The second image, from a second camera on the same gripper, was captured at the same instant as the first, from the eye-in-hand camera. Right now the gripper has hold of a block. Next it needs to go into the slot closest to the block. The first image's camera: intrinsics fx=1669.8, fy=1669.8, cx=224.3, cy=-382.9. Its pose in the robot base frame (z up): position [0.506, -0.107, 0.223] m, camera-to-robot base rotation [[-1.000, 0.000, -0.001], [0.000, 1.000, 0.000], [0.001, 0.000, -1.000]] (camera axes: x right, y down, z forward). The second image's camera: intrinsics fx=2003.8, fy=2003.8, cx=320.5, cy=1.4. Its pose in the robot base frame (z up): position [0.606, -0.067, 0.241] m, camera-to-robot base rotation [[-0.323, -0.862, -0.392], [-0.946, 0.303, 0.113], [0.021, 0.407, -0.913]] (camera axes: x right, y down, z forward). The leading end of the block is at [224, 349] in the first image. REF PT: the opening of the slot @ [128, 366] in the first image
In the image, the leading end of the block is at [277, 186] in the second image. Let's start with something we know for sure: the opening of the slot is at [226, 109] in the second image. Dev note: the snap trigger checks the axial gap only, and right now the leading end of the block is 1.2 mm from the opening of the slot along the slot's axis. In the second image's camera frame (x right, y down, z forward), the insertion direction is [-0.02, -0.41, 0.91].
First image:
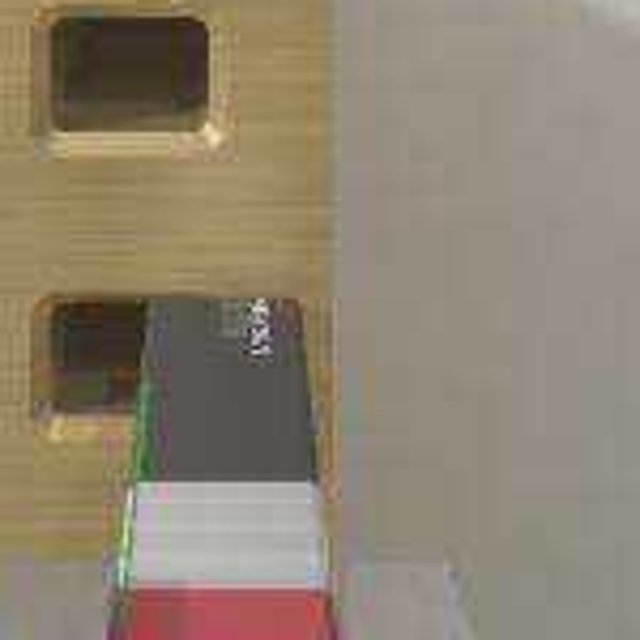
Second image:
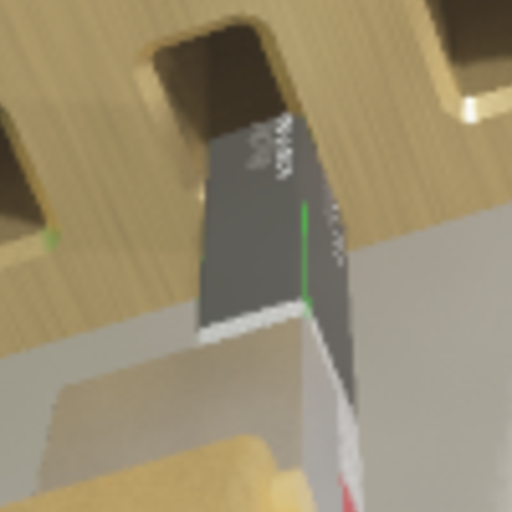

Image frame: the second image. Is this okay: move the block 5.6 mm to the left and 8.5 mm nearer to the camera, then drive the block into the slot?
Yes. It's already straight, so go ahead.
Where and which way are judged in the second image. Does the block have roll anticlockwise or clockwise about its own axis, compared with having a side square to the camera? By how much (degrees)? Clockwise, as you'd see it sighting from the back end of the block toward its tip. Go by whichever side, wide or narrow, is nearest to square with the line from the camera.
19.3° anticlockwise
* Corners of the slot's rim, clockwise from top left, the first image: [47, 309], [209, 309], [209, 424], [47, 424]
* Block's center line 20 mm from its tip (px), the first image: [224, 447]
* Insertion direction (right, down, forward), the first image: [0.00, 0.00, 1.00]
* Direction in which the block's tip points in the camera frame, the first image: [0.00, 0.00, 1.00]
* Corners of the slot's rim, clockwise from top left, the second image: [145, 59], [252, 25], [304, 158], [201, 190]
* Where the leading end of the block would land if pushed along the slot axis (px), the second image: [277, 180]
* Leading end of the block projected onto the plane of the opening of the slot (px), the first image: [224, 344]
